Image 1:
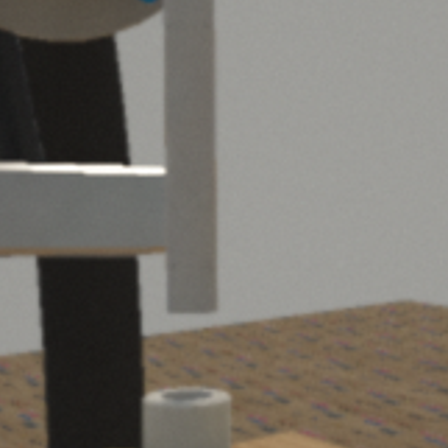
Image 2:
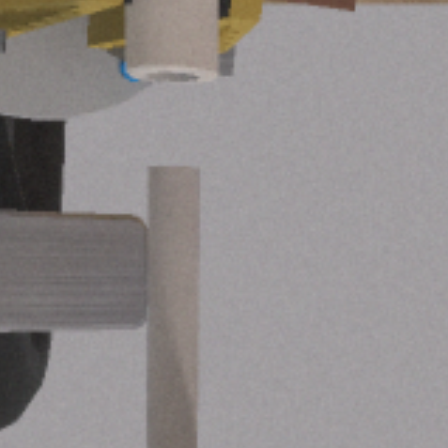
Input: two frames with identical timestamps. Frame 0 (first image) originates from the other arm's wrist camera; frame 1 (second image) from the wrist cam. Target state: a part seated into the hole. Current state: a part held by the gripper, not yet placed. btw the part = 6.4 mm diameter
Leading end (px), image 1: x=192, y=311
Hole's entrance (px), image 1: x=187, y=395
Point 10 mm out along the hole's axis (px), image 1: x=186, y=316
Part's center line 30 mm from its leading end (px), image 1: x=189, y=71
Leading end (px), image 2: x=174, y=168
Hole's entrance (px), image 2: x=172, y=76
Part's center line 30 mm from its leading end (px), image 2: x=172, y=408
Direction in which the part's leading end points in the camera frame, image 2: [0.02, -1.00, -0.07]
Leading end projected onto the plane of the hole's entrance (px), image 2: x=174, y=79
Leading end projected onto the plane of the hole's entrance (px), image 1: x=192, y=397
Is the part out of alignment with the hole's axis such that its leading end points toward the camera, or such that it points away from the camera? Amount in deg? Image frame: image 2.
Away, 1°
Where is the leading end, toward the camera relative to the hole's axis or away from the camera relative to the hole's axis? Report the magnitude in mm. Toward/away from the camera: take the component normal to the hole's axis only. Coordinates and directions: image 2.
Away, 1.7 mm
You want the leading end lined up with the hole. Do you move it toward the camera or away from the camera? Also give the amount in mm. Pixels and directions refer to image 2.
Toward, 1.7 mm
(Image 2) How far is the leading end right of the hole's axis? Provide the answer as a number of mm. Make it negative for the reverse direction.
0.3
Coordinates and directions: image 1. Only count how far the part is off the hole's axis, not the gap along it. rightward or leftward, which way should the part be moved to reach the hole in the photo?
leftward
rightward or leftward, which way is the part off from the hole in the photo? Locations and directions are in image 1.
rightward
